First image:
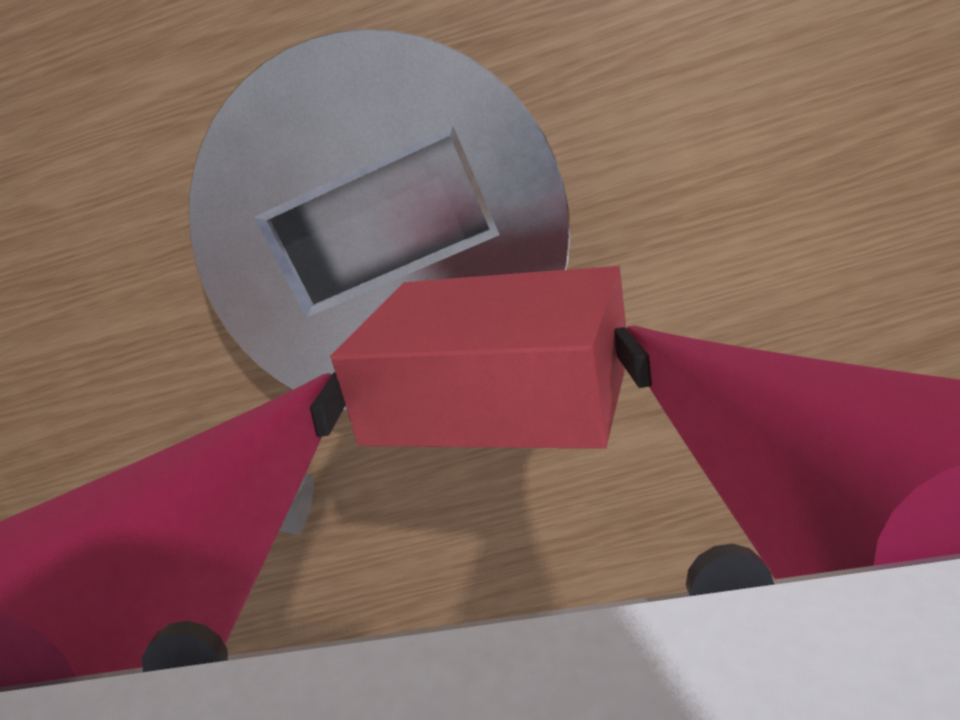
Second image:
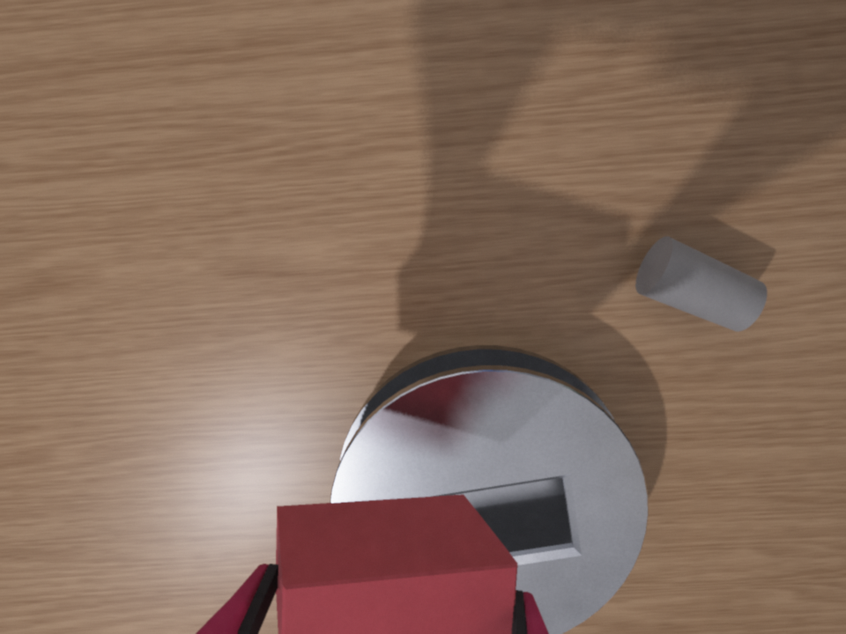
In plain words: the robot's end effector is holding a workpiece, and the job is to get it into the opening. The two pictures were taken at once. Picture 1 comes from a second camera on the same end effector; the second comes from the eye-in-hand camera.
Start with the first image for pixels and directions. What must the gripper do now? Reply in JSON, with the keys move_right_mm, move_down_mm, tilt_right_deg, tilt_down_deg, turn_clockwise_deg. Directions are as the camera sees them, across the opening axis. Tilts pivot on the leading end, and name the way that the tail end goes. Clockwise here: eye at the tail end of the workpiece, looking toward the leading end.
{"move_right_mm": -37.3, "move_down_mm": -14.5, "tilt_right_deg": 13, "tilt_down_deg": -10, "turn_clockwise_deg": -14}
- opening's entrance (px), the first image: (375, 226)
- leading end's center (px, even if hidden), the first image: (514, 315)
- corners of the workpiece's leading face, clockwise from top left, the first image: (407, 283), (617, 267), (626, 349), (425, 356)
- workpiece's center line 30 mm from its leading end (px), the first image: (474, 382)
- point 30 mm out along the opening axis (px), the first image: (350, 243)
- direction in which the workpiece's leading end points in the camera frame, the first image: [0.29, -0.47, 0.84]
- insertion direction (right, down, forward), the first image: [0.06, -0.31, 0.95]
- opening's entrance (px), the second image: (485, 529)
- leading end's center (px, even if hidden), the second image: (372, 535)
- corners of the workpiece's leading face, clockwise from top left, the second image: (279, 507), (461, 495), (457, 562), (277, 578)
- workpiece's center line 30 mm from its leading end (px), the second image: (397, 601)
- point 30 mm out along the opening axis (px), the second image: (495, 593)
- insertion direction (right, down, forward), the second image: [0.01, -0.26, 0.97]
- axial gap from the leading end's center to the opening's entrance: 36.5 mm
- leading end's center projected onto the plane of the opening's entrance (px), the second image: (382, 466)
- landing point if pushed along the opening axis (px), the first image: (515, 281)
